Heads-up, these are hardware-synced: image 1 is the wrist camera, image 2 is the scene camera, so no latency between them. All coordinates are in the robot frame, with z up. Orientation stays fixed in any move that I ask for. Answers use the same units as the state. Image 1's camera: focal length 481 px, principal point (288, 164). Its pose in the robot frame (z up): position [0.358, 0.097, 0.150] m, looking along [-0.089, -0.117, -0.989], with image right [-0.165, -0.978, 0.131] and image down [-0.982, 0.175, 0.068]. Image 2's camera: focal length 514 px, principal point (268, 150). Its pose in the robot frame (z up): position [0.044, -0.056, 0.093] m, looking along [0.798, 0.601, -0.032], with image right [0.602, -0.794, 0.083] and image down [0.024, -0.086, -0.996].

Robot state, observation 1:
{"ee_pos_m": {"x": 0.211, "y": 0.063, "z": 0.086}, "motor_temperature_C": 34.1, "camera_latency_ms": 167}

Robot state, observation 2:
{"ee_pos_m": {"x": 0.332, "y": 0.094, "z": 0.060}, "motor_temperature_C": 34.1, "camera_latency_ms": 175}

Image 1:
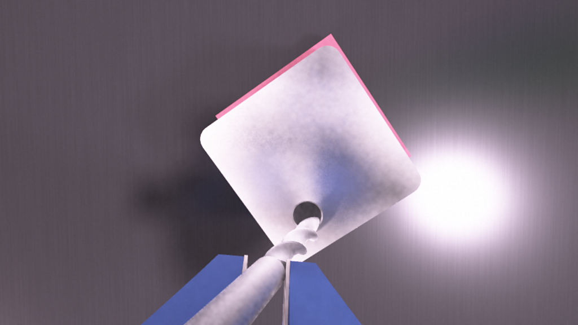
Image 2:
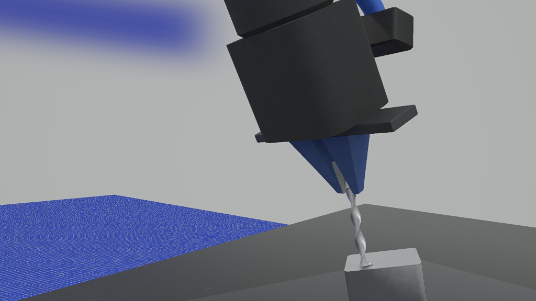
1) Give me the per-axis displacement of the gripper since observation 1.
{"x": 0.121, "y": 0.031, "z": -0.026}

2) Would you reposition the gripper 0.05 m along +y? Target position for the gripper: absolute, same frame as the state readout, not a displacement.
{"x": 0.332, "y": 0.144, "z": 0.060}

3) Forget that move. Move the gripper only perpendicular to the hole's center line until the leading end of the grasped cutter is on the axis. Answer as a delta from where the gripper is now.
{"x": 0.003, "y": 0.001, "z": 0.000}

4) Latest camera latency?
175 ms
